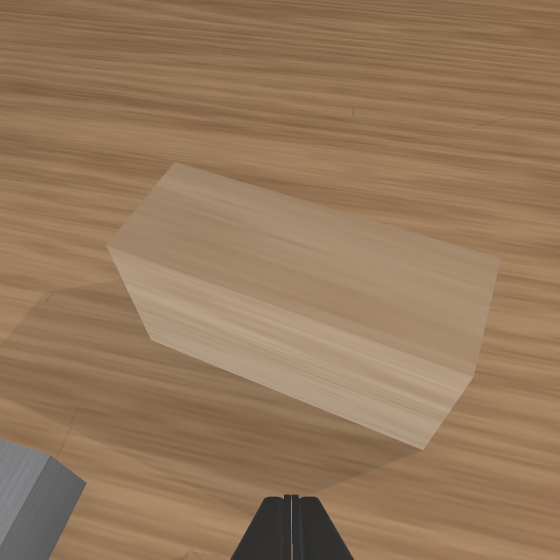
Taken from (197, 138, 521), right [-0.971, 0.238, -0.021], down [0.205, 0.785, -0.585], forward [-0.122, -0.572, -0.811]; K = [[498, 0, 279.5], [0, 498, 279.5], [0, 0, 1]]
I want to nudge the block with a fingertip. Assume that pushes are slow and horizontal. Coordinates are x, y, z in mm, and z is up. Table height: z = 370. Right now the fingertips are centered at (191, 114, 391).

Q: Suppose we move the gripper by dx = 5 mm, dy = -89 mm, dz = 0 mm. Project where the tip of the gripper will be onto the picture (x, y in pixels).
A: (210, 243)

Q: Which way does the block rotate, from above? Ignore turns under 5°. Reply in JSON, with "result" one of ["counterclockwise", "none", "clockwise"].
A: {"result": "clockwise"}
